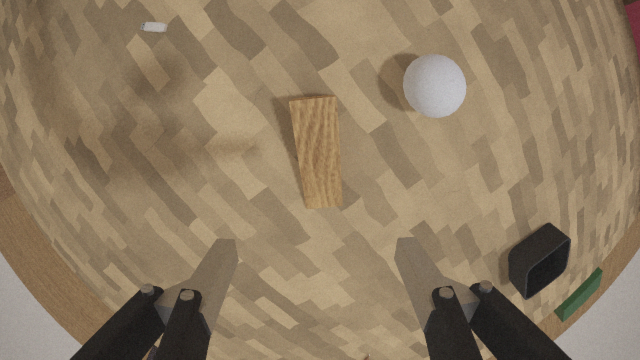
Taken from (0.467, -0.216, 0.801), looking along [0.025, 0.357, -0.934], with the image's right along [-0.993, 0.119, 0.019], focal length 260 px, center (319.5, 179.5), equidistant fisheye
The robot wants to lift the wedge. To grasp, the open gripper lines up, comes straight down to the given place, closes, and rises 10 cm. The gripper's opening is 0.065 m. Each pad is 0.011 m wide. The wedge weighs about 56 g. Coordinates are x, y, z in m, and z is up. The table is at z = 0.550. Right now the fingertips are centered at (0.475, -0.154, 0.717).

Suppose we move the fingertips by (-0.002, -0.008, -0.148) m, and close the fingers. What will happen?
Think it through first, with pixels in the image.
Open fingertips: (280, 145) and (351, 145)
Their height above the table: 0.019 m
Way in: clear.
The fingers overlap it by 0.009 m from their tips.
Width at the pads: 0.039 m
Once gripped, the pads press on it about 5° from head-on.
Weight: about 56 g
Center of mass: (317, 141), 0.002 m horizontally from the middle of where it's gripped
The pads can hold that.
Answer: It's held firmly, and lifts cleanly.

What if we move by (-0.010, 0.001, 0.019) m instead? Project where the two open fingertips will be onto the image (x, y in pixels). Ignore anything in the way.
(252, 284) and (435, 277)

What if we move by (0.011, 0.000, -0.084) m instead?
(254, 180) and (347, 179)

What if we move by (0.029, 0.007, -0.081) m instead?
(231, 193) and (321, 193)

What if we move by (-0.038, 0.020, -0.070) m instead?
(327, 207) and (420, 205)
